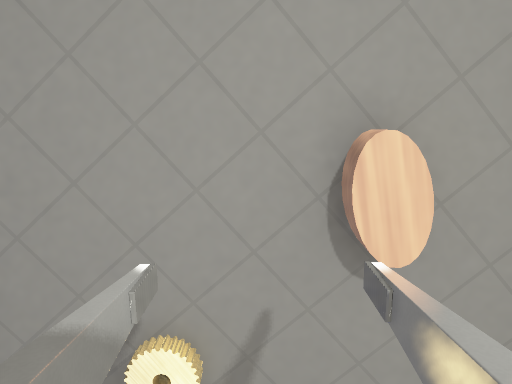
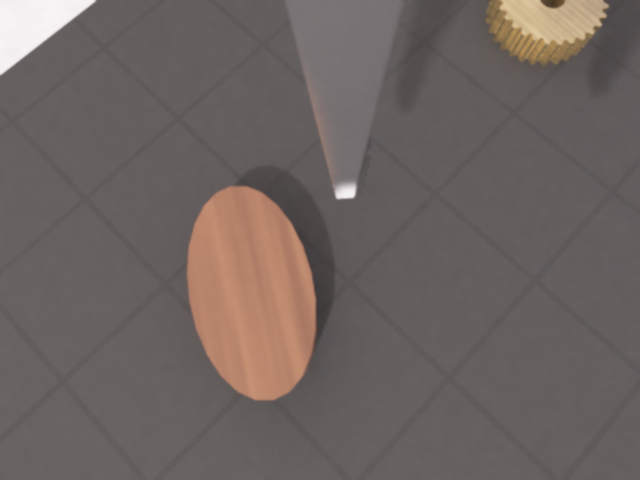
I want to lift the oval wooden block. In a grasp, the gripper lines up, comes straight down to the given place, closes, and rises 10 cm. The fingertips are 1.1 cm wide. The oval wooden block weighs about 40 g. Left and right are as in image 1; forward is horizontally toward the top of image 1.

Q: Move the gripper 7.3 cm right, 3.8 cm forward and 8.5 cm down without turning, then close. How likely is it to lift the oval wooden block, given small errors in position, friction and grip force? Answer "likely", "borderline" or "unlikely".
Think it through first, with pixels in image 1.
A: Open fingertips: (319, 155) and (448, 153)
Their height above the table: 0.7 cm
Way in: clear.
The fingers overlap it by 1.8 cm from their tips.
Width at the pads: 3.8 cm
Once gripped, the pads press on it about 20° from head-on.
Weight: about 40 g
Center of mass: (385, 197), 2.5 cm horizontally from the middle of where it's gripped
The pads can hold that.
Answer: likely
